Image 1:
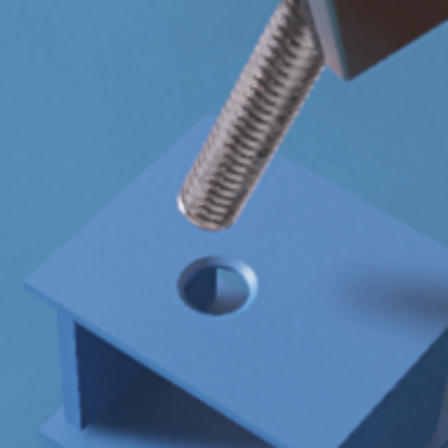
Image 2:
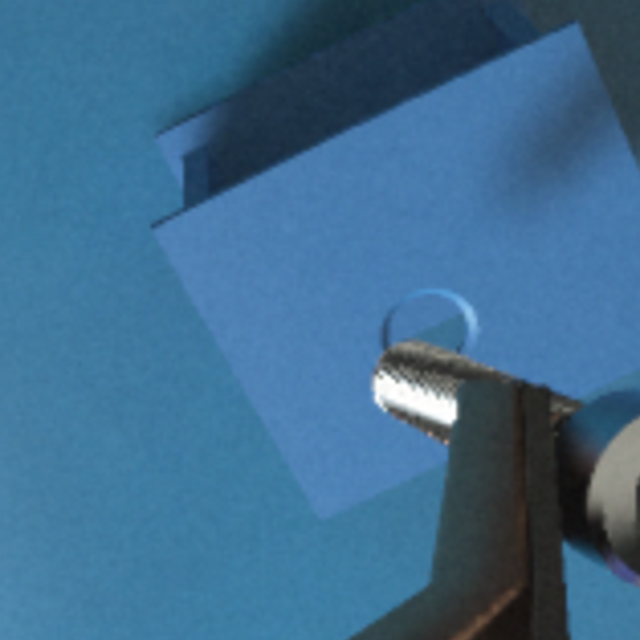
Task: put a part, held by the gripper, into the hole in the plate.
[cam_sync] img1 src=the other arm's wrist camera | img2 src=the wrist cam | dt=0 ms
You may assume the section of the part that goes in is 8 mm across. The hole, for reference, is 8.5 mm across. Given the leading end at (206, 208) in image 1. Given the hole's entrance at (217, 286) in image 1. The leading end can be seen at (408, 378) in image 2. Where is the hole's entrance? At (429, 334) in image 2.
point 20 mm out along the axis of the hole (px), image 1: (221, 175)
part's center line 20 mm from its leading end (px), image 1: (265, 100)
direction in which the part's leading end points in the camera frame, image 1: [-0.35, 0.49, 0.80]
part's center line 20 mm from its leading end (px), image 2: (485, 413)
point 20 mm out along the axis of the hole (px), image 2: (465, 421)
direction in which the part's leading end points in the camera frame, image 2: [-0.35, -0.19, 0.92]
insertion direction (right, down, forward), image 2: [-0.17, -0.47, 0.87]
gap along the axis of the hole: 11 mm
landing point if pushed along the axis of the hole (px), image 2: (393, 334)
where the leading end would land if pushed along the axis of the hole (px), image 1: (204, 265)

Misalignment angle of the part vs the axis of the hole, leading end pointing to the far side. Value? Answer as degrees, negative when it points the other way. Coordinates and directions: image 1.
2

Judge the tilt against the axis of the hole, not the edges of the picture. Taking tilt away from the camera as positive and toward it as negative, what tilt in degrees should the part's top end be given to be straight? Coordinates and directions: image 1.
+2°

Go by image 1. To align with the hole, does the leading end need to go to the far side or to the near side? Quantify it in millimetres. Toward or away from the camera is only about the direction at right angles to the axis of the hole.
near side, 3 mm

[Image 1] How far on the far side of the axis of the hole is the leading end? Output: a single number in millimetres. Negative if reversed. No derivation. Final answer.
3

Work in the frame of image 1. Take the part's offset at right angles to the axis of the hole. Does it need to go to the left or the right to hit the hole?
right

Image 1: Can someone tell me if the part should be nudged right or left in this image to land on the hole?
It should be nudged right.
